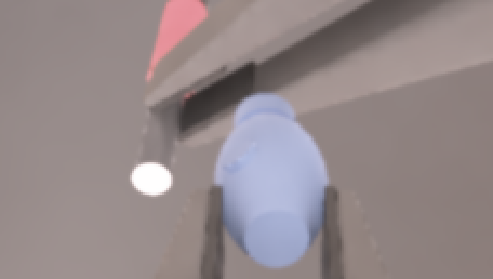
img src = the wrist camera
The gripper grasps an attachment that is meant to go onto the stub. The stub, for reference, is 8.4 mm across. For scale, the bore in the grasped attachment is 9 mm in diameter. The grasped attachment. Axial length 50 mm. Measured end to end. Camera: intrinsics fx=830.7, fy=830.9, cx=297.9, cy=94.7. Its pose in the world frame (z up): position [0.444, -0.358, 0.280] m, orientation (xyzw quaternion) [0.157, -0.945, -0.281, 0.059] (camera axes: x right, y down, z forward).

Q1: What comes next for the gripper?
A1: Tilt the attachment's tail end 13 deg away from the camera, pivoting on its leading end. Move the attachment 23.2 mm left and 20.5 mm away from the camera. Then slide it straight on.
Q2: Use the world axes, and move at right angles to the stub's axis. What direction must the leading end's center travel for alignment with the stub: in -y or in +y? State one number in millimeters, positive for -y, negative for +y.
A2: -24.3
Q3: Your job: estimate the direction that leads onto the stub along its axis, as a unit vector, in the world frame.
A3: [-0.01, 0.01, -1.00]
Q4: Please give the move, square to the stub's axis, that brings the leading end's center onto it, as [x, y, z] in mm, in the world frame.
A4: [19.2, 24.3, 0.0]
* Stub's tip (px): (151, 179)
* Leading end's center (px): (264, 122)
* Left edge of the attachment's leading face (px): (233, 119)
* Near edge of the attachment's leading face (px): (268, 93)
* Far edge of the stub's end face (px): (150, 193)
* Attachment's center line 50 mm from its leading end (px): (276, 238)
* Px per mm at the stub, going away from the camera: 3.4
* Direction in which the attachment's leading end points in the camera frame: [-0.08, -0.34, 0.94]
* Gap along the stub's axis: 1.9 mm
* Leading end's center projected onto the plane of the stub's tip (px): (264, 117)
